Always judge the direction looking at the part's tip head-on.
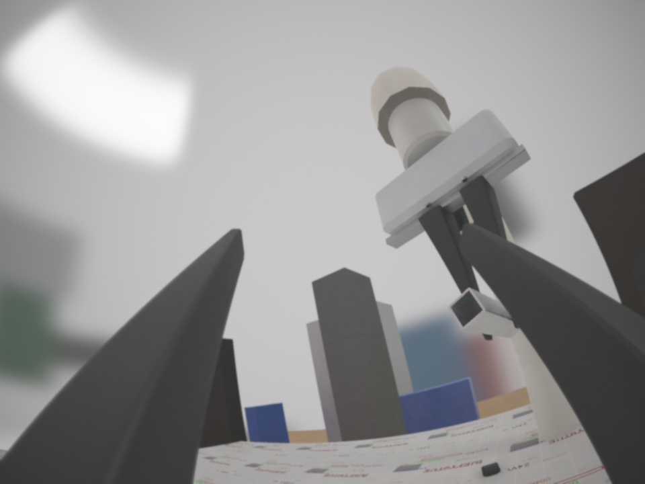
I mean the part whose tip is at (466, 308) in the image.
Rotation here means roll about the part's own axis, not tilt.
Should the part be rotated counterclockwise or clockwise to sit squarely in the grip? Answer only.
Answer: clockwise
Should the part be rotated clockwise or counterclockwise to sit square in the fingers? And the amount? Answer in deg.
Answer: 18° clockwise
